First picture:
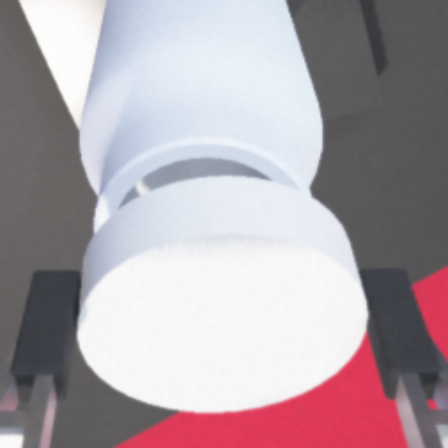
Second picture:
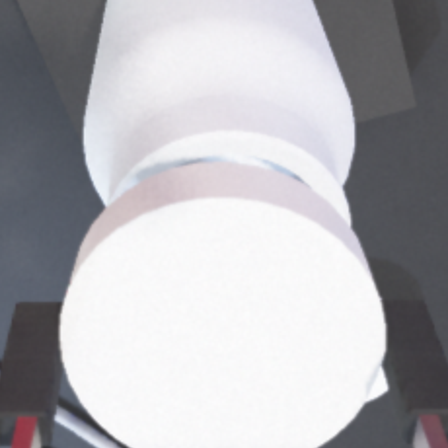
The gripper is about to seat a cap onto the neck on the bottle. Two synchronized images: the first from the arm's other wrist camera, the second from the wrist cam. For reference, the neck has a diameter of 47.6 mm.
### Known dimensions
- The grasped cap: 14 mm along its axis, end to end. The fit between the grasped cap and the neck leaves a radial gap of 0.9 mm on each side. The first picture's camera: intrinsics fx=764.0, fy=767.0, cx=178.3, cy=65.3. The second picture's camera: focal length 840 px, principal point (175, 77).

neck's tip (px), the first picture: (204, 233)
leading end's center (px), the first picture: (217, 272)
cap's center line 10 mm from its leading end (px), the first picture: (221, 315)
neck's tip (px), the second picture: (227, 239)
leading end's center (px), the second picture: (220, 295)
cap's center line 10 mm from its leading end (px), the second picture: (220, 330)
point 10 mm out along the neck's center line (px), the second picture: (230, 274)
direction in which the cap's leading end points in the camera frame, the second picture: [0.04, -0.33, 0.94]
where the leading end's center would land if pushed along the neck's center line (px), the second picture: (216, 246)
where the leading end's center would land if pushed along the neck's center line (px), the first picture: (214, 227)
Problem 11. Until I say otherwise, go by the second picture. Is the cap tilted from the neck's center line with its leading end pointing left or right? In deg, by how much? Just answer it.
right, 1 degree
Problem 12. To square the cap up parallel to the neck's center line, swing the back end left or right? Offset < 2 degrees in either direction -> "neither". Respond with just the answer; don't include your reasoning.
neither
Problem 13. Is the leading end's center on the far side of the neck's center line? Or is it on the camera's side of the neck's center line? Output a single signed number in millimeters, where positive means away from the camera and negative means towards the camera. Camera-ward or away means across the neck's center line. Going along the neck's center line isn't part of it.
1
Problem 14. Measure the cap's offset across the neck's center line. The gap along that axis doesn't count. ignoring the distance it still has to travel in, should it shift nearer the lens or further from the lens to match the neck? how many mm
nearer the lens, 1 mm
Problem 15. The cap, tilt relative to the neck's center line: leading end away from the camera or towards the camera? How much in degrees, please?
away, 9 degrees
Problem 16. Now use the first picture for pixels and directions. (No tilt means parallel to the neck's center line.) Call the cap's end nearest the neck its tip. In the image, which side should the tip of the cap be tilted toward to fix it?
Right
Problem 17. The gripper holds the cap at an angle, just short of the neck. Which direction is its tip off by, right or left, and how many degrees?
Left, 2 degrees
